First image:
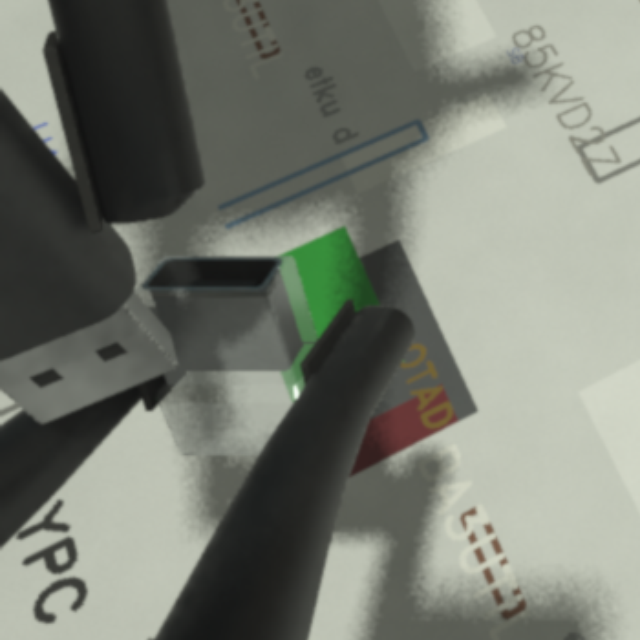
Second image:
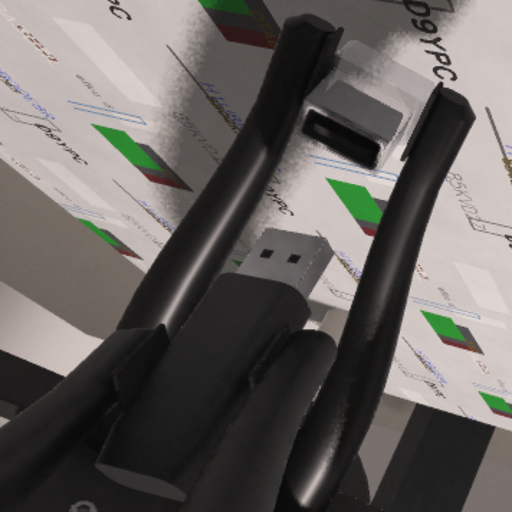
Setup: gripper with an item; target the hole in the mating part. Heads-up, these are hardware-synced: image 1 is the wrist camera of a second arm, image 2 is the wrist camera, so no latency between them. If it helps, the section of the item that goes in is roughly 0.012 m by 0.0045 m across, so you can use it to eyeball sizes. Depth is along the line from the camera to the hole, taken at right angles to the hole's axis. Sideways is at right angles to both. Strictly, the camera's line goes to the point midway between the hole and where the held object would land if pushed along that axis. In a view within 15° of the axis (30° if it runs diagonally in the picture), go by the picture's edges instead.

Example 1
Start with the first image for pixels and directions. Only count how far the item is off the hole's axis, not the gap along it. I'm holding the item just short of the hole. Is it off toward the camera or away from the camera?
It's off toward the camera.
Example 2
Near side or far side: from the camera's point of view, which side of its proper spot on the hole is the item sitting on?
Near side
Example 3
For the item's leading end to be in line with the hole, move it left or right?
right
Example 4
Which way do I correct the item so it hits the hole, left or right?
right
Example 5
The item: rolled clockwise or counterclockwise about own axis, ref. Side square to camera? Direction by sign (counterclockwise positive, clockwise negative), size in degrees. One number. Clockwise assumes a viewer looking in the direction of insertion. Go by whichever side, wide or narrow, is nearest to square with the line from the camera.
-22
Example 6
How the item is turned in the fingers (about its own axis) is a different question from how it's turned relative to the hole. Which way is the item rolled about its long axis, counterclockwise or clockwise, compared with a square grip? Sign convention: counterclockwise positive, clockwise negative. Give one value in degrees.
3
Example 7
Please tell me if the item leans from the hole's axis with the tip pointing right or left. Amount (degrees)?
right, 11°
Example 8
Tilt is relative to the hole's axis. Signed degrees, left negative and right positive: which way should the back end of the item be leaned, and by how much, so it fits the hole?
+11°
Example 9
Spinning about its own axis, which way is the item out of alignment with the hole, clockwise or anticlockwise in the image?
It's out anticlockwise.
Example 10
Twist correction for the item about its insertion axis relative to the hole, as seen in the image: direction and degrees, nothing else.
clockwise 30°
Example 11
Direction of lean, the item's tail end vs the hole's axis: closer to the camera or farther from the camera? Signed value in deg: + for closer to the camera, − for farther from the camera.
15
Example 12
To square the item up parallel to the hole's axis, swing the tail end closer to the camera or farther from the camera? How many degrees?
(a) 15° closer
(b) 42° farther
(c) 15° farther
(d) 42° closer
c
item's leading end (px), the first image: (108, 378)
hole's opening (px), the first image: (213, 273)
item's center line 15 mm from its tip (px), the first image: (15, 285)
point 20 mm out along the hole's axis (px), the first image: (156, 112)
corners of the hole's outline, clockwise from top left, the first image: (168, 260), (279, 260), (260, 287), (145, 287)
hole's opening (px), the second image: (341, 138)
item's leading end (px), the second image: (301, 240)
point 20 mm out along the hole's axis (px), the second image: (290, 200)
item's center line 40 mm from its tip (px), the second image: (170, 441)
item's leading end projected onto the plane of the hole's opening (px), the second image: (308, 230)
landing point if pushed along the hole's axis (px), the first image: (119, 403)
